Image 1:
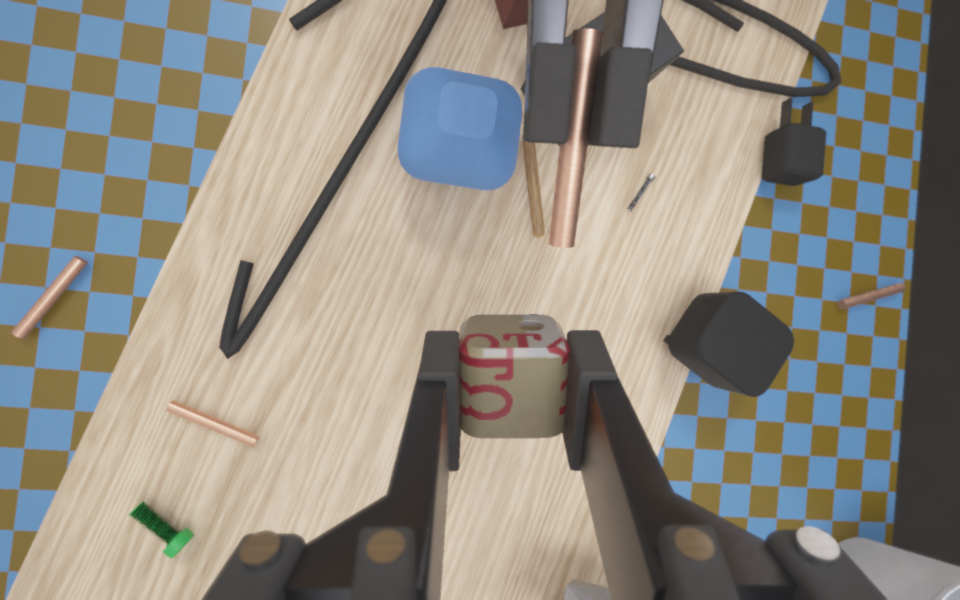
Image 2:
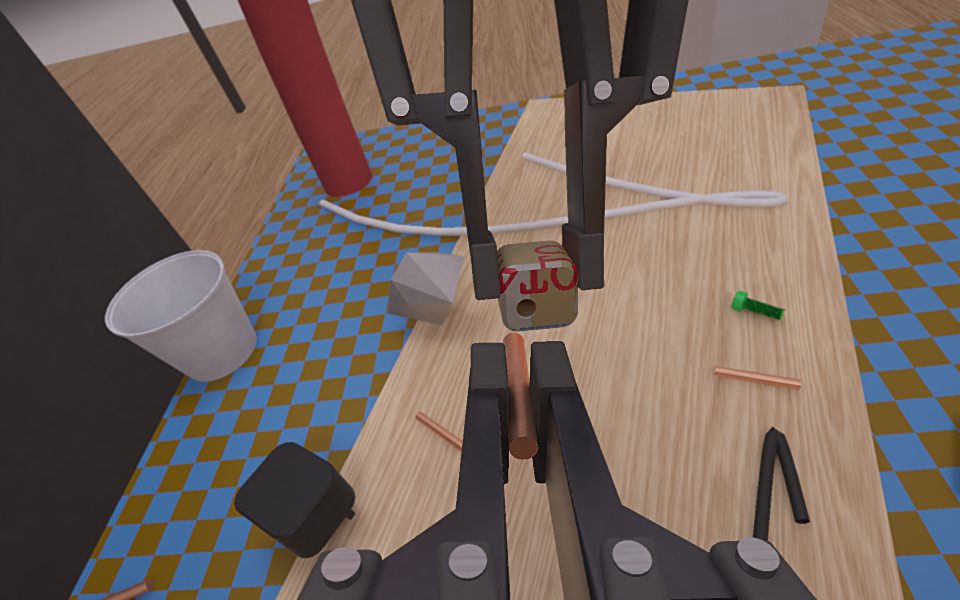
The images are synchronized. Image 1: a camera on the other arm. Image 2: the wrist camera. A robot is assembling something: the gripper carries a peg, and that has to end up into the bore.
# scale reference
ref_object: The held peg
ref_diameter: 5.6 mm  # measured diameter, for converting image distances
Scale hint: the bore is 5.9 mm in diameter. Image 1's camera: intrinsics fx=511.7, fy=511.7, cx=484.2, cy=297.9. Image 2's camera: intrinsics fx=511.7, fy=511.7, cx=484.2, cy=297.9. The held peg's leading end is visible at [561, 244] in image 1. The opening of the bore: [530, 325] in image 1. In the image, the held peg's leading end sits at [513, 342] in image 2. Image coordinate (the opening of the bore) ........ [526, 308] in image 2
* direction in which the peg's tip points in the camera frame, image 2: [0.00, -0.41, 0.91]
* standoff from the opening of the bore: 18.3 mm
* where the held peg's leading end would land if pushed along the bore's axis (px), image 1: [557, 324]
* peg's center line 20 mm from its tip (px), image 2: [517, 385]
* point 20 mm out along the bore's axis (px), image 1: [533, 237]
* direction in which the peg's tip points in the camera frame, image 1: [-0.07, 0.94, 0.33]
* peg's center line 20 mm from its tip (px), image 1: [573, 147]
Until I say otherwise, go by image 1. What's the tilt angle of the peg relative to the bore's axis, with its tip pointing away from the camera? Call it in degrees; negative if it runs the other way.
-1
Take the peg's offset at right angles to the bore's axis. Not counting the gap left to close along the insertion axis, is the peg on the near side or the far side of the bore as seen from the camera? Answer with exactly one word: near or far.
far
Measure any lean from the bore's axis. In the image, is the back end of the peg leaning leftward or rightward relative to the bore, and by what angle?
Rightward, 4°
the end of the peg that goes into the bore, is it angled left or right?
left
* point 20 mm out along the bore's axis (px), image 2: [537, 341]
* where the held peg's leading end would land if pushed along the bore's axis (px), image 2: [506, 311]
